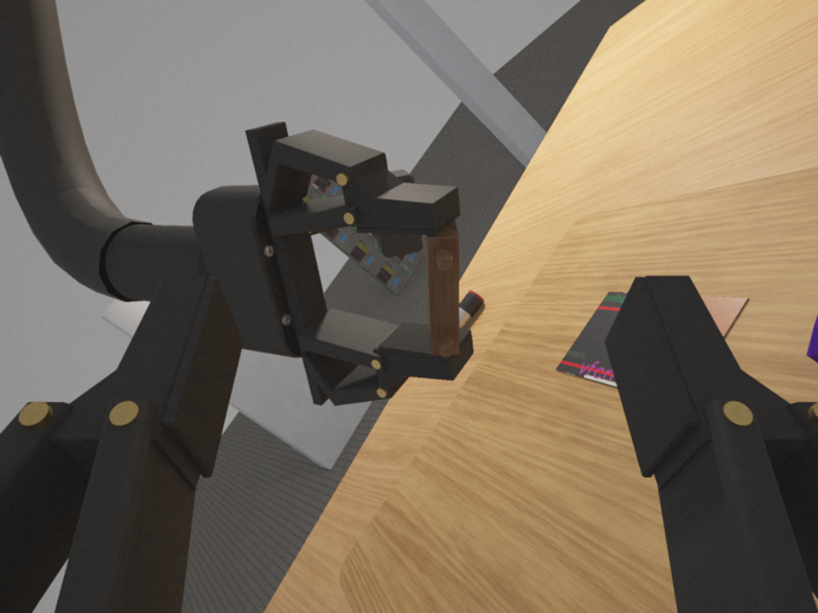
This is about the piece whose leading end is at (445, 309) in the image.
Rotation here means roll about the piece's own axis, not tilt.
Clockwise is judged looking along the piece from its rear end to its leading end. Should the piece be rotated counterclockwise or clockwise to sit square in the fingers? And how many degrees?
Clockwise, 5°
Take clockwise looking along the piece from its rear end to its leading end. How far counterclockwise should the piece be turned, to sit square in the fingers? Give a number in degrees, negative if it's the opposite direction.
-5
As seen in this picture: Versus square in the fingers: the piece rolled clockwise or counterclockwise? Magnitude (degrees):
Clockwise, 5°
